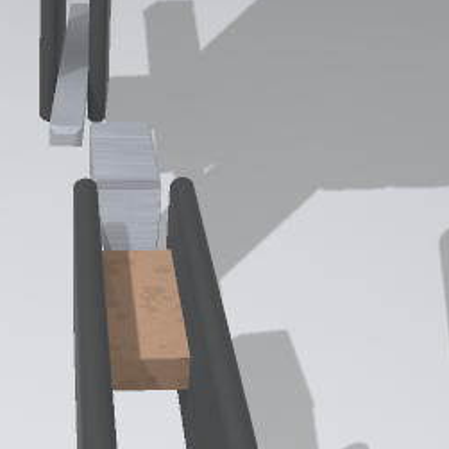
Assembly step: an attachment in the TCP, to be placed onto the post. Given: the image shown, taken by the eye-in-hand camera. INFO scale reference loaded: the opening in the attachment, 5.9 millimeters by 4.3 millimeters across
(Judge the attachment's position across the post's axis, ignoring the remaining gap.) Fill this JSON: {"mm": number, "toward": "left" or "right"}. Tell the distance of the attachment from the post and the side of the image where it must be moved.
{"mm": 9, "toward": "left"}

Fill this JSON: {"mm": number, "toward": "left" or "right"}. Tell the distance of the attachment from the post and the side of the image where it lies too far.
{"mm": 9, "toward": "right"}

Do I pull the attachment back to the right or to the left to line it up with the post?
left

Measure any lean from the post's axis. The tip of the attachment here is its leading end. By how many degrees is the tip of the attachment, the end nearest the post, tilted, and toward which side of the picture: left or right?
5° to the left

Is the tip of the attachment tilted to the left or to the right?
The tip is tilted to the left.

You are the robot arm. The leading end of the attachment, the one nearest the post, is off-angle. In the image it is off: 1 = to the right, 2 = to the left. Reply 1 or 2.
2

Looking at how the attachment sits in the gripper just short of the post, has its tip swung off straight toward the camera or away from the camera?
Its tip has swung 3° away from the camera.

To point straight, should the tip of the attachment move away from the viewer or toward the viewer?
toward

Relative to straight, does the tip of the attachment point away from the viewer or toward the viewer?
away
